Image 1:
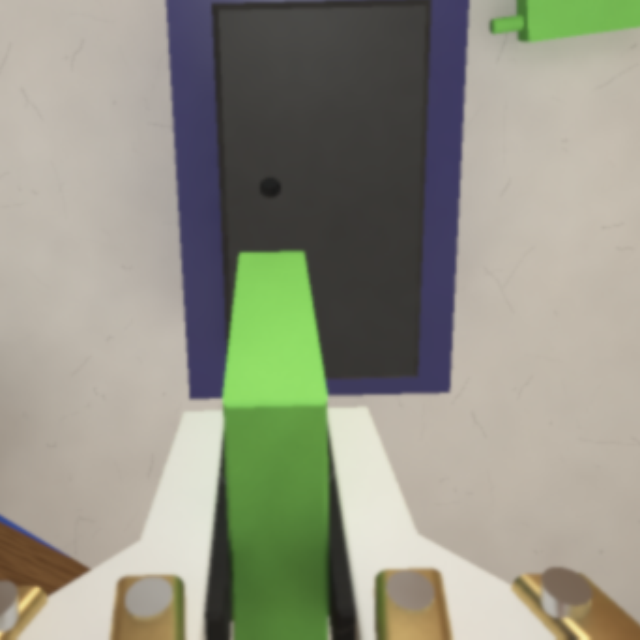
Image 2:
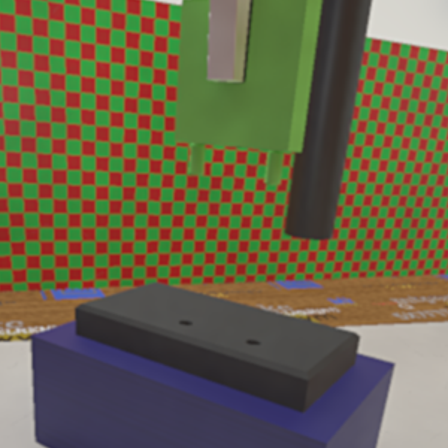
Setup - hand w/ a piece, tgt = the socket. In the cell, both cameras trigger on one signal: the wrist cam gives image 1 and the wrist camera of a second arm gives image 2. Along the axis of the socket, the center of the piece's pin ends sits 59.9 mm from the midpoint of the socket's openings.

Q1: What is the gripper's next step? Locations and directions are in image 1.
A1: It's lined up and straight, so guide it straight in.
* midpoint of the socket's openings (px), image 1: [271, 242]
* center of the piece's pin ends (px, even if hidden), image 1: [273, 341]
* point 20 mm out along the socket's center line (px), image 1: [272, 267]
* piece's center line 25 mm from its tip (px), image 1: [275, 415]
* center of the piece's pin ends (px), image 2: [232, 179]
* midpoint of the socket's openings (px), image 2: [218, 332]
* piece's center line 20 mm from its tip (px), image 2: [238, 121]
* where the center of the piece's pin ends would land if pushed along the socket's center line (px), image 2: [218, 332]
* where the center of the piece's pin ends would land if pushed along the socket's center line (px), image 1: [271, 242]

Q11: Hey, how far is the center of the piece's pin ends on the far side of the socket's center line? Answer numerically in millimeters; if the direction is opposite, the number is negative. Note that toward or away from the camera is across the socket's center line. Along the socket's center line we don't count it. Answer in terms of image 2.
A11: 0
